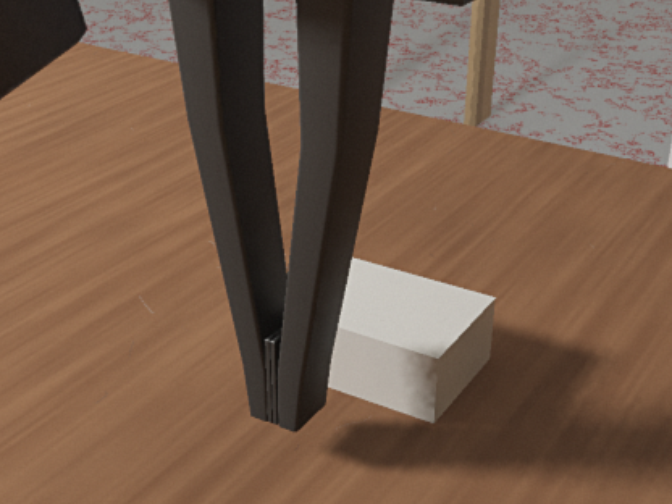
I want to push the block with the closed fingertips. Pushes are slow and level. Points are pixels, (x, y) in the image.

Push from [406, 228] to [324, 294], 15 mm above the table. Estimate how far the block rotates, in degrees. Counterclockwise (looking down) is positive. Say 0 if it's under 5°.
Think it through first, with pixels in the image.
In the image, it goes mostly left.
The center of mass is at [376, 330]. Projected to the push's height, it's at [376, 322].
The push's line passes above the center of mass.
Pushing left, above the center of mass, turns it counterclockwise.
Answer: 25
